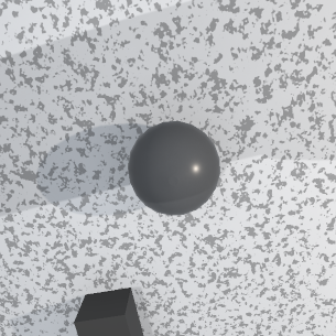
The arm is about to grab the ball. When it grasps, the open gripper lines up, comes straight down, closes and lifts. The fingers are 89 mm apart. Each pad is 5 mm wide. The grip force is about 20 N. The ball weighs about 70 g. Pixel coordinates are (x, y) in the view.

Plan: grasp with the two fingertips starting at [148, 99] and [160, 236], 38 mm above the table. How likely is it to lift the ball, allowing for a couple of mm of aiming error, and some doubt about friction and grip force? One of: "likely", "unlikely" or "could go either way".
could go either way
